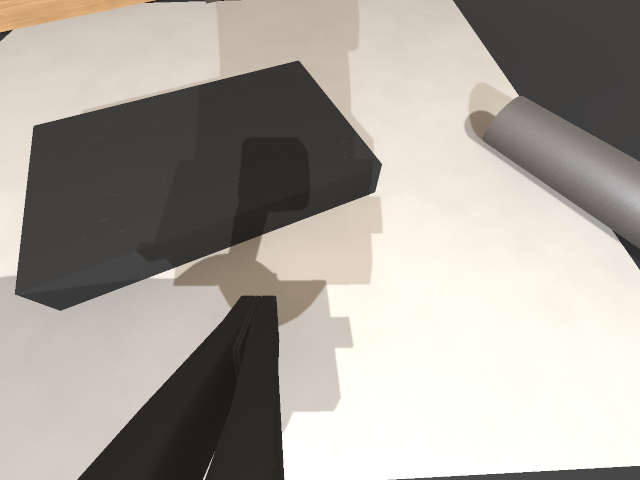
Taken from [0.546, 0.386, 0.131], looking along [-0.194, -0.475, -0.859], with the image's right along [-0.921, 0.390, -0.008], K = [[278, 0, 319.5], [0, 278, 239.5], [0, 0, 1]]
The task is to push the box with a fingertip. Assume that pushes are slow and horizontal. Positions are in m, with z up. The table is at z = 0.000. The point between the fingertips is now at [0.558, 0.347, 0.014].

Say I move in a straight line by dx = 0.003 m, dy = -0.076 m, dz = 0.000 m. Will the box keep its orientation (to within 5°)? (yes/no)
yes
